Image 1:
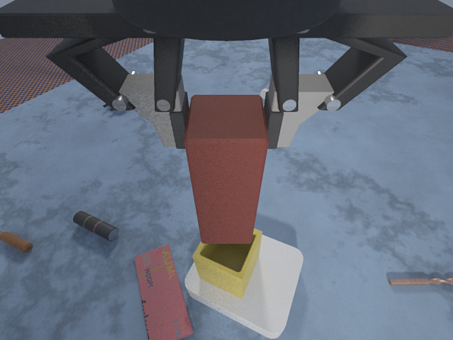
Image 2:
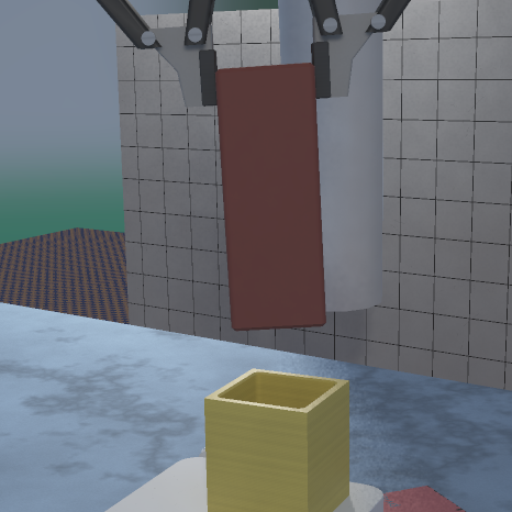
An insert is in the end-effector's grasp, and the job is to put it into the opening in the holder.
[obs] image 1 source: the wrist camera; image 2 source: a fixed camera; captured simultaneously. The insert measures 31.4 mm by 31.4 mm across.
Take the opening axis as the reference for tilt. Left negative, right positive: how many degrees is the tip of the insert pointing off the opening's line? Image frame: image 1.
-2.2°
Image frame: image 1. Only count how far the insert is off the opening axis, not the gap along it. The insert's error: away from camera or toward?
Away from the camera.
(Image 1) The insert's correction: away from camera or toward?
Toward the camera.
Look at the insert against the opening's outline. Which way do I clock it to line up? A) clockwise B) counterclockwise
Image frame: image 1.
A
